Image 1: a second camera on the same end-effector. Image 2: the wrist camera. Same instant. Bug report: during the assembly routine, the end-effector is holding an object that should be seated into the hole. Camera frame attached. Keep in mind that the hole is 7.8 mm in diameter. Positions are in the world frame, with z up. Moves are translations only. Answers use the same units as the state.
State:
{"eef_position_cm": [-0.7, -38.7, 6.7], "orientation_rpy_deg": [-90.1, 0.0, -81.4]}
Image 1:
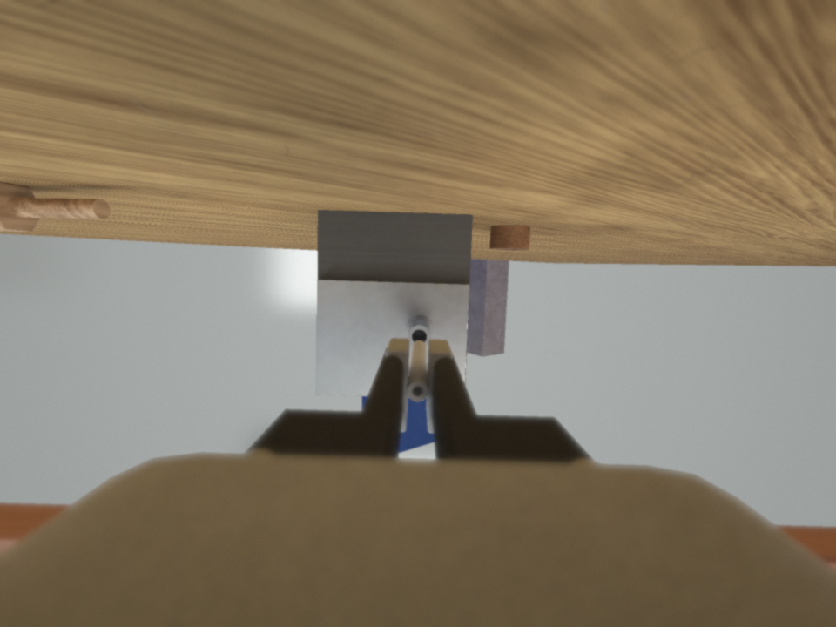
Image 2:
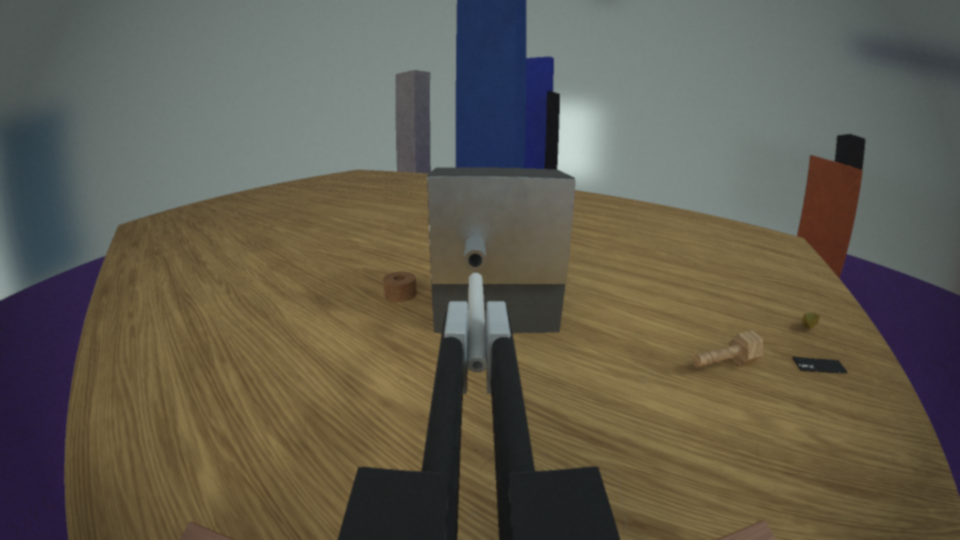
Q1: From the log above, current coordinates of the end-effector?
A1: [-0.7, -38.7, 6.7]
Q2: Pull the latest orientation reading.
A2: [-90.1, 0.0, -81.4]
